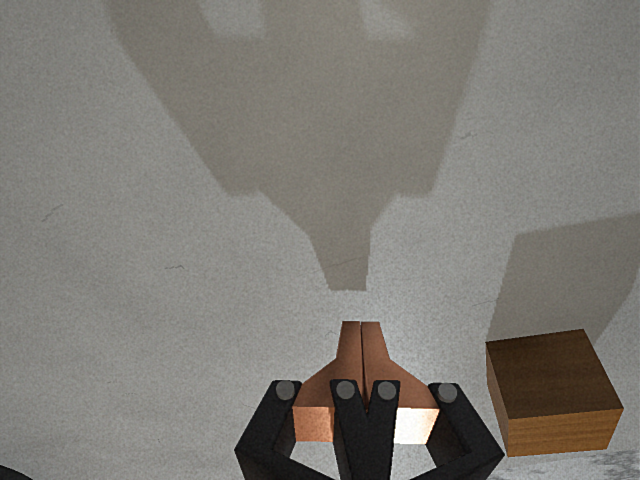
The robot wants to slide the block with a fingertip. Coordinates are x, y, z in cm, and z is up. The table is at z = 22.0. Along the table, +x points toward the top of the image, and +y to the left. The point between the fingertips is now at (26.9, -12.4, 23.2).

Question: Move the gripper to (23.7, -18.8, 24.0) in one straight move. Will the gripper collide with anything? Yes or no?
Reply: Yes

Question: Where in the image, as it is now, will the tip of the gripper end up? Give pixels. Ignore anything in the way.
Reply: (540, 417)

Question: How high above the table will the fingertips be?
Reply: 2.0 cm

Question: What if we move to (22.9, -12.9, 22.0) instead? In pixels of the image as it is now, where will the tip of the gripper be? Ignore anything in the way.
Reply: (362, 374)

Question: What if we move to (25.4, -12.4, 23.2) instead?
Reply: (355, 367)

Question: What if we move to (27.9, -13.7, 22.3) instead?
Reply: (401, 299)
